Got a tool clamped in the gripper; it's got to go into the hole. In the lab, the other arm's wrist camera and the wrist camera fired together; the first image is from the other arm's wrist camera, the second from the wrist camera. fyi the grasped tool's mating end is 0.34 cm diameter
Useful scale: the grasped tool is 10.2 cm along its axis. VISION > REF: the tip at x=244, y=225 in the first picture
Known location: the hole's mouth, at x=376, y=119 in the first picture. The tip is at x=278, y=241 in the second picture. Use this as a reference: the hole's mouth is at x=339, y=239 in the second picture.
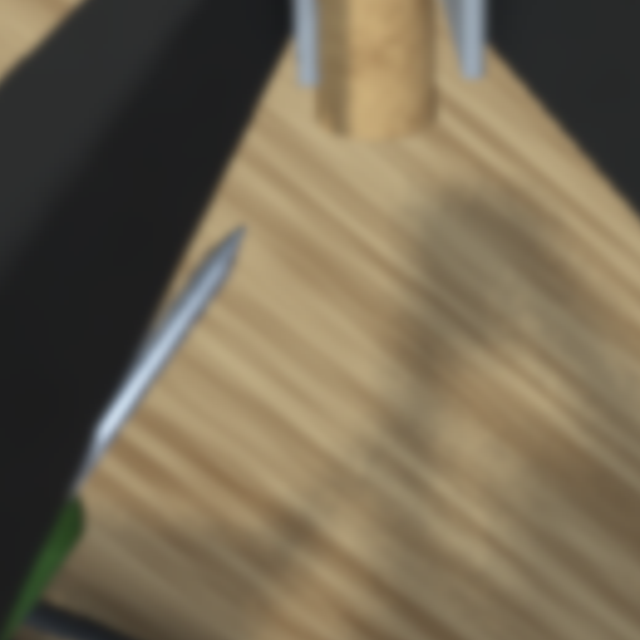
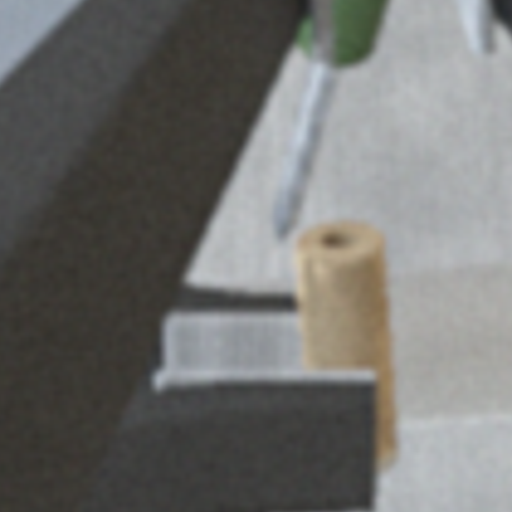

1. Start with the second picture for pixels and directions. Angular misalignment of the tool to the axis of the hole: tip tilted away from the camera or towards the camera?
away
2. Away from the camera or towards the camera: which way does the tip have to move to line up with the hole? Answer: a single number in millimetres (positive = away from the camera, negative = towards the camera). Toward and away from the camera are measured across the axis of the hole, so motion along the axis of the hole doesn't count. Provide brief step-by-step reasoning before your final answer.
The second picture: tip at x=278, y=241, hole at x=339, y=239
The first picture: tip at x=244, y=225, hole at x=376, y=119
Let g be the gap along the axis, d the offset away from the second picture's camera, and s the offset to the right in the second picture
s ≈ -7.6 mm
In the second picture it looks 0.4 mm out along the axis: 0.9 g + 0.44 d + 0.01 s = 0.4
In the first picture it looks -12.6 mm across the axis (right is positive): 1.0 d - 0.02 s = -12.6
Solving: g = 6.8 mm, d = -12.8 mm
=> 12.8
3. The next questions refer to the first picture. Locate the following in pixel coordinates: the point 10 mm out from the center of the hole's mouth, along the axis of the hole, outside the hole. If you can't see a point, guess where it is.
x=380, y=216
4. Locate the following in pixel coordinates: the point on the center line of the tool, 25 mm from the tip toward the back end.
x=118, y=405
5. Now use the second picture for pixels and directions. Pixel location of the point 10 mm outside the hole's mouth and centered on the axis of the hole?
x=334, y=166
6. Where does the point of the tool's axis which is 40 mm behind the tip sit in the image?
x=334, y=35
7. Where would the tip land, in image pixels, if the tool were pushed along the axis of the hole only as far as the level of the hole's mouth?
x=282, y=294
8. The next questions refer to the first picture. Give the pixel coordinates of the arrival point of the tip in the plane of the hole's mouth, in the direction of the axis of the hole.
x=241, y=156
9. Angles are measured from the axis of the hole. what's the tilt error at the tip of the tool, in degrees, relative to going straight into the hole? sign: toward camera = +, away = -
+14°
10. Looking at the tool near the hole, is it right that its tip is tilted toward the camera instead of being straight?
Yes
